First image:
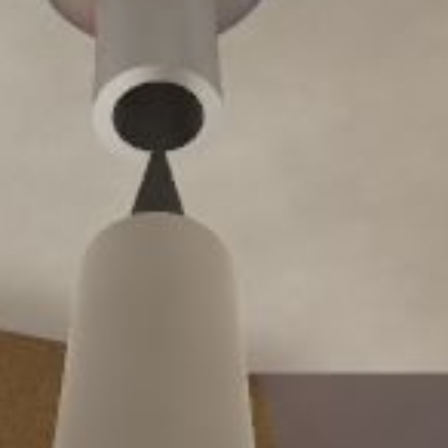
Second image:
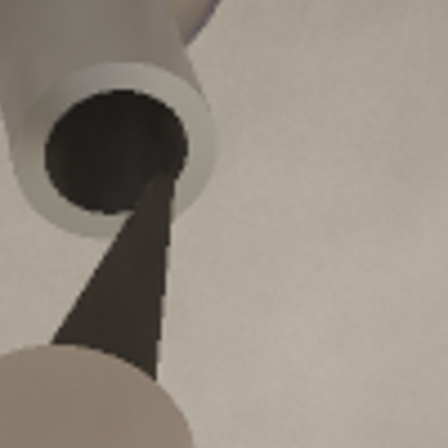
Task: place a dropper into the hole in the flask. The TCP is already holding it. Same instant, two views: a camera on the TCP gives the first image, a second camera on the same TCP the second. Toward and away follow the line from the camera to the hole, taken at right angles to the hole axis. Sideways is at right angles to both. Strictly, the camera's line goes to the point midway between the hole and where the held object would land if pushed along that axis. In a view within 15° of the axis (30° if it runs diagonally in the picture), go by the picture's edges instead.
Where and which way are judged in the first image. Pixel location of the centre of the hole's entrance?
(158, 117)
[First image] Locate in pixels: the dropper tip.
(158, 155)
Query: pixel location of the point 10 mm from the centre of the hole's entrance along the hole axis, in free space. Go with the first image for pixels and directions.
(159, 170)
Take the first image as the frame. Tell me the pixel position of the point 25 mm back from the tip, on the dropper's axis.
(157, 240)
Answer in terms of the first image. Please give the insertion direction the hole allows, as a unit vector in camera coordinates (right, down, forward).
[0.00, -0.70, 0.71]
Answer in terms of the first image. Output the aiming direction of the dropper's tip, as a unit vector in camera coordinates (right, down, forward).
[0.02, -0.42, 0.91]
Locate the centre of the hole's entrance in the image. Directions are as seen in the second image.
(116, 153)
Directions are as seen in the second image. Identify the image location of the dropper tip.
(162, 183)
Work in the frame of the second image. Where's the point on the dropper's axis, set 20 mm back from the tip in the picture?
(117, 319)
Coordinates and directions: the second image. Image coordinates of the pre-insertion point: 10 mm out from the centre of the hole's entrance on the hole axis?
(137, 222)
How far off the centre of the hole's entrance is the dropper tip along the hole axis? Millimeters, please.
4 mm
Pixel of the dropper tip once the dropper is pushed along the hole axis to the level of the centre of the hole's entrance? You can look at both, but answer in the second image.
(154, 158)
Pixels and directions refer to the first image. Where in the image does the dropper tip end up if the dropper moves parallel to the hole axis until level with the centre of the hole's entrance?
(158, 137)
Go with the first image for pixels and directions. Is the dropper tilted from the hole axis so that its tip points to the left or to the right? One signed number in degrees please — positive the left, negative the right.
-1
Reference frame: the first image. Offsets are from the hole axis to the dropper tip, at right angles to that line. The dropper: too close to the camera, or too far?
Too far
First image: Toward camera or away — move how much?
3 mm toward the camera.
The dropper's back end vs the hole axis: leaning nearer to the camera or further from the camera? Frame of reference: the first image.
Nearer
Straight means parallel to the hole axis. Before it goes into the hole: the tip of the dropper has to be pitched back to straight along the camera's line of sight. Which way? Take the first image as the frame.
Toward the lens
